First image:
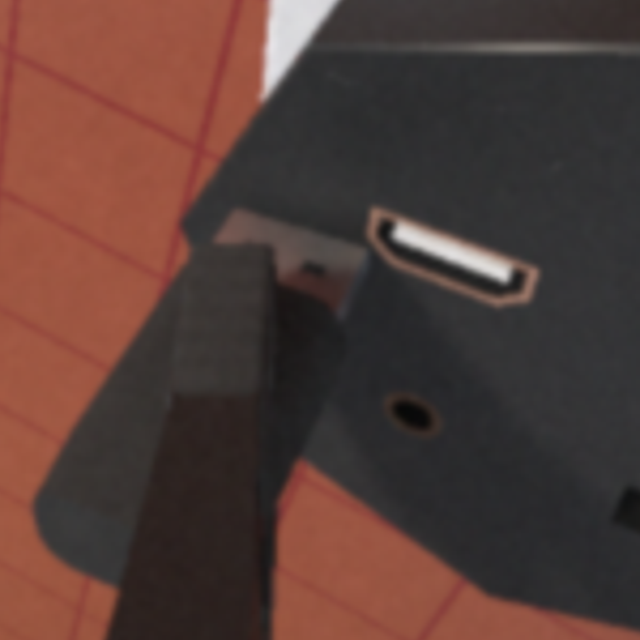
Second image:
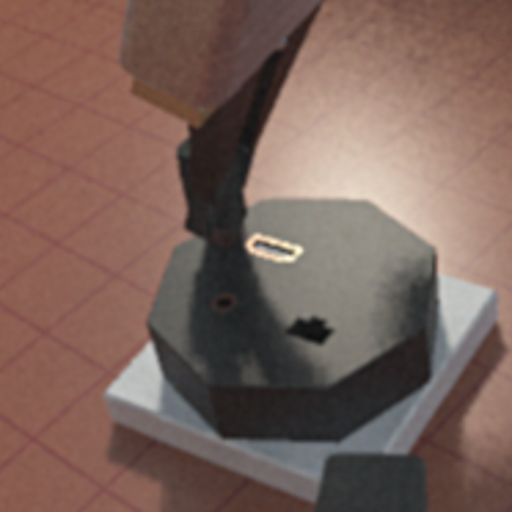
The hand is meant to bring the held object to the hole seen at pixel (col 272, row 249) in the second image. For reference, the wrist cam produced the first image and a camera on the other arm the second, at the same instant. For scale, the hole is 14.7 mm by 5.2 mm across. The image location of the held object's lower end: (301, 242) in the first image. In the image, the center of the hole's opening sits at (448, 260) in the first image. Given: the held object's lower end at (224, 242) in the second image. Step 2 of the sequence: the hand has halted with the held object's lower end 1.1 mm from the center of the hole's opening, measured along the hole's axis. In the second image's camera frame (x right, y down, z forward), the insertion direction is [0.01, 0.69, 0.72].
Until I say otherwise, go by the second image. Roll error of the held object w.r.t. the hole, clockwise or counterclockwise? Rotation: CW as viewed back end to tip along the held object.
counterclockwise

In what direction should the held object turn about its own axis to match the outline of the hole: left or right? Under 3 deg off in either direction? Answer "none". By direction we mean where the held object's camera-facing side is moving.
left

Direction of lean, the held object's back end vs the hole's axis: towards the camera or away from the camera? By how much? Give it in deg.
0 deg

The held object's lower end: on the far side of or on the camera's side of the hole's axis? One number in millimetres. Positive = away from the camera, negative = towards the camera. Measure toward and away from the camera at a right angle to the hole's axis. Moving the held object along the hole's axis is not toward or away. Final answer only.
+6

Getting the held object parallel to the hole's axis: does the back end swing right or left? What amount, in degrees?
0 deg

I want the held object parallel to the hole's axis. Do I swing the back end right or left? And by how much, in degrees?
0 deg

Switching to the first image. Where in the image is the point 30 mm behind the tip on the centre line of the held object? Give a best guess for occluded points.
(144, 521)

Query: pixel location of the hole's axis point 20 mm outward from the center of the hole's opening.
(372, 443)

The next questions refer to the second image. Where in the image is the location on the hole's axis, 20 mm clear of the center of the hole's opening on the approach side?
(262, 193)

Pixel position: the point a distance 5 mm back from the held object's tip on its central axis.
(221, 228)

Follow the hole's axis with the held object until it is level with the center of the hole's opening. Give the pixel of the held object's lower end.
(224, 245)

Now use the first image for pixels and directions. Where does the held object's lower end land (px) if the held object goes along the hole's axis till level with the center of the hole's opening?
(306, 235)
